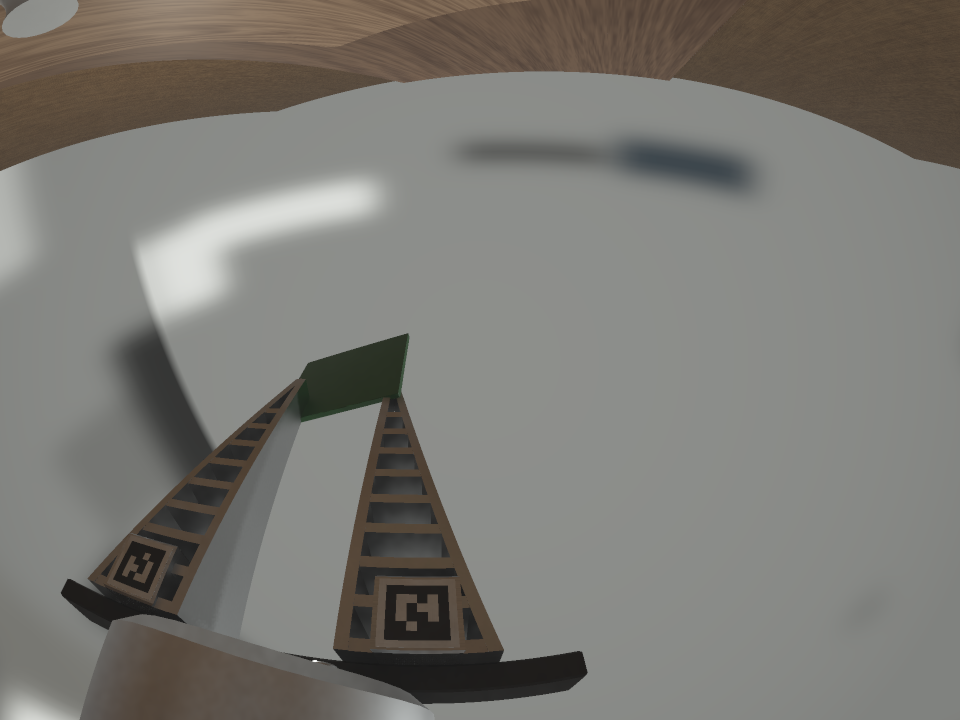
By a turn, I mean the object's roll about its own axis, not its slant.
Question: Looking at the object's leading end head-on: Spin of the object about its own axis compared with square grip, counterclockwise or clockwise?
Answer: clockwise
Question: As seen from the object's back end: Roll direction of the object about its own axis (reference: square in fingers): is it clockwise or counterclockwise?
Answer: counterclockwise
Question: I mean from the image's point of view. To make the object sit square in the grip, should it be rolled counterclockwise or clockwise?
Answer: clockwise
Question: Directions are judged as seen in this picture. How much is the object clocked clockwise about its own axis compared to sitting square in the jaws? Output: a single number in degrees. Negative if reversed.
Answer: -18
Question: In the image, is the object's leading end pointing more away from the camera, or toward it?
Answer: away
